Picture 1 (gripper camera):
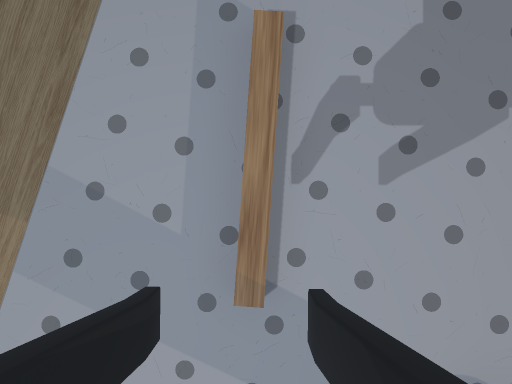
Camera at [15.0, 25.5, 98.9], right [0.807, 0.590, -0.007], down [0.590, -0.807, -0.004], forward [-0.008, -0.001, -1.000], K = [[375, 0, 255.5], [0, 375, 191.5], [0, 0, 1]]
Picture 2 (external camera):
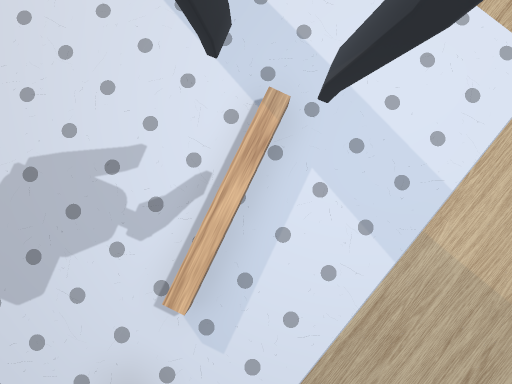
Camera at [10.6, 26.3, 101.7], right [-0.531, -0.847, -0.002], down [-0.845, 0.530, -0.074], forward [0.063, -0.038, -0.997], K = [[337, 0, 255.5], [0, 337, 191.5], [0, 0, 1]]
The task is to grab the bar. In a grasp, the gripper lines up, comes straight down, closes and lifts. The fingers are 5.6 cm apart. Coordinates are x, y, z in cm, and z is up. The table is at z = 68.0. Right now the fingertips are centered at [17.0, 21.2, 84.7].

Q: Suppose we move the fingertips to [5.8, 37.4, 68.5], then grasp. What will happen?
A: The fingers miss it, and close on air.

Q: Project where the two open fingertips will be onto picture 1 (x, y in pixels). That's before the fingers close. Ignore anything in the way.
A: [219, 8] and [288, 8]

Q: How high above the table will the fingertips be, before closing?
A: 0.5 cm

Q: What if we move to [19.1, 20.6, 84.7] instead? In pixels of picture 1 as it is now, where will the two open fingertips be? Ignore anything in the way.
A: [195, 359] and [343, 361]

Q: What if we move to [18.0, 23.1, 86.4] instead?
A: [205, 303] and [373, 306]

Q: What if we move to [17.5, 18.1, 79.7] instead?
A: [157, 337] and [267, 339]

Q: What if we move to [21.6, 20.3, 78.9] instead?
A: [247, 344] and [353, 345]

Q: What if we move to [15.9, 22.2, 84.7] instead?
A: [151, 275] and [299, 277]

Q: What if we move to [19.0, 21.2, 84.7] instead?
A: [203, 345] and [351, 348]
